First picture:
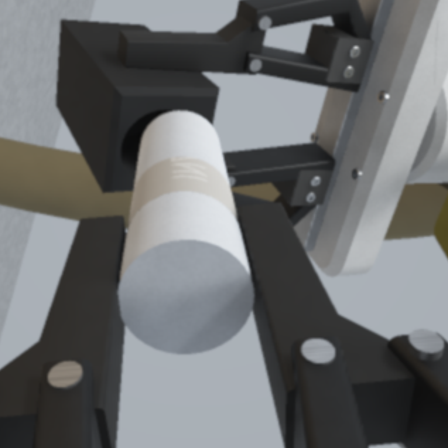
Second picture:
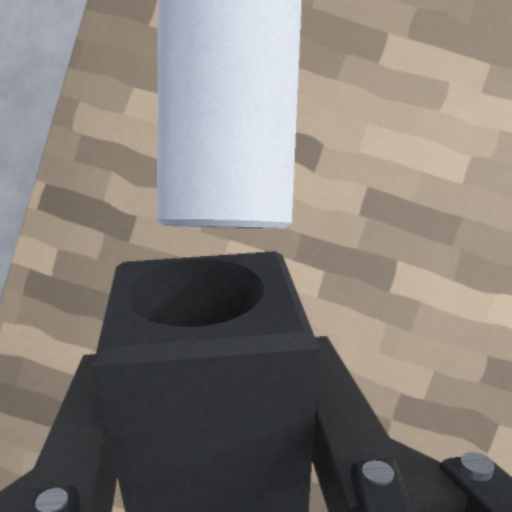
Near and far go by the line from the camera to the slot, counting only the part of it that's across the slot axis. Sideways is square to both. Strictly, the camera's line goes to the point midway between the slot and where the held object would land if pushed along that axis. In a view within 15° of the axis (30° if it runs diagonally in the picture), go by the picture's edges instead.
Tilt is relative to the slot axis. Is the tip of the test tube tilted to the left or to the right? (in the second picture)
The tip is tilted to the left.

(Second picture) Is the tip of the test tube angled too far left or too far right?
Too far left

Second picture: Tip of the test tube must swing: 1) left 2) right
2

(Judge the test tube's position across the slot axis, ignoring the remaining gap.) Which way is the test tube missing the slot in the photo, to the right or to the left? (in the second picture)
It's missing it to the right.

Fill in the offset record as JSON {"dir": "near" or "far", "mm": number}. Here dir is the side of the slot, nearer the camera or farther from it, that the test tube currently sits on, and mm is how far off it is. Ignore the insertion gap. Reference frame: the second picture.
{"dir": "near", "mm": 0.9}

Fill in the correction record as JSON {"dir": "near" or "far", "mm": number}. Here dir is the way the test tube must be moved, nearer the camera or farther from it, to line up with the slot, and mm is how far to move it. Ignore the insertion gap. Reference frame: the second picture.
{"dir": "far", "mm": 0.9}

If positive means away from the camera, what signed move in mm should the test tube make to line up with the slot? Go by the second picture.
+0.9 mm

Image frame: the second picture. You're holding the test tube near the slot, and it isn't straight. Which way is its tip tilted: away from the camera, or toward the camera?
toward

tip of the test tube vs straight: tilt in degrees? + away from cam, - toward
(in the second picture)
-23°
